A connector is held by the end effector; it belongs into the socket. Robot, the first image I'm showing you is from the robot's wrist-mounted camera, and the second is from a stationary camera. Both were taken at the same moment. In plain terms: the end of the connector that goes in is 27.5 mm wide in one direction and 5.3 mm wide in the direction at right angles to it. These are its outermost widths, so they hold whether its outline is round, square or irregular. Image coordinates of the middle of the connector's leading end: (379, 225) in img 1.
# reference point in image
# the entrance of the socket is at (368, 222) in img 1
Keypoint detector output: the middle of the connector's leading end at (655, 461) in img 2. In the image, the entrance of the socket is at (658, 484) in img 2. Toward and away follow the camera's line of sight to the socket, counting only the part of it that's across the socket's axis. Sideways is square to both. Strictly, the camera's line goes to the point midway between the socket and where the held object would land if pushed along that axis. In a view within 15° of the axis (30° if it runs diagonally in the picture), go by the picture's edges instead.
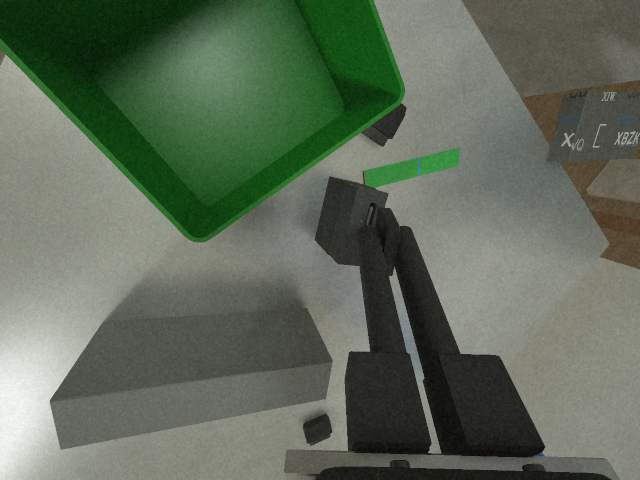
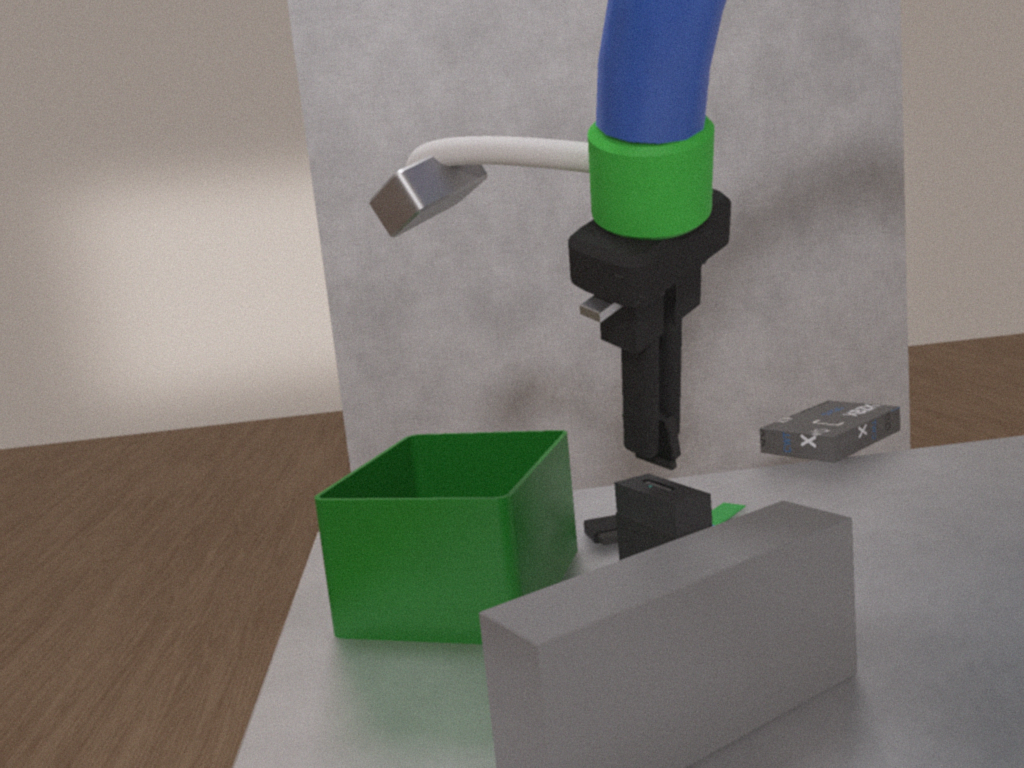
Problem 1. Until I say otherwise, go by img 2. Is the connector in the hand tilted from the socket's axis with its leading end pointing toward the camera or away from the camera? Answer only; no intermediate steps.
Away

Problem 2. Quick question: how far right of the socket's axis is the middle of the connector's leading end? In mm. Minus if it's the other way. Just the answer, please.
0

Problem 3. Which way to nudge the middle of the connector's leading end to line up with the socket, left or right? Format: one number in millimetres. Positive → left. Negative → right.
0

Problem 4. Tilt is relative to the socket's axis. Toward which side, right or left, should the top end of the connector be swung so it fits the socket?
right

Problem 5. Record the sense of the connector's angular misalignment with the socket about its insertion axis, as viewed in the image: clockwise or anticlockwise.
anticlockwise

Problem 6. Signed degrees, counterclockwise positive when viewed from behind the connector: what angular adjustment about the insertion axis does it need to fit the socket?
-14

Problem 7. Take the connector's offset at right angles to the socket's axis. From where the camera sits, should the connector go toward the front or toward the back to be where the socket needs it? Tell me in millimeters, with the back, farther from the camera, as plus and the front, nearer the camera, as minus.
-1 mm

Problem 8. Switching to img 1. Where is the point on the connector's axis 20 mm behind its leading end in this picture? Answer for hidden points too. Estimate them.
(384, 240)

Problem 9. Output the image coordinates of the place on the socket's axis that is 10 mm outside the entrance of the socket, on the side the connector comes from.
(375, 226)

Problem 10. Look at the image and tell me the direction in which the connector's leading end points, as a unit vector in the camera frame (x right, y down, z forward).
[0.02, -0.51, 0.86]

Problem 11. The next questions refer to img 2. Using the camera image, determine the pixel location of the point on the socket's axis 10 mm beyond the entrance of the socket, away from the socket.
(657, 467)

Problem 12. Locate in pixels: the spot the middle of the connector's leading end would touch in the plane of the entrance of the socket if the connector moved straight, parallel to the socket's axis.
(657, 483)

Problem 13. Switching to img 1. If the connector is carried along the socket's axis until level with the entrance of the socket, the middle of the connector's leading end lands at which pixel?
(369, 220)
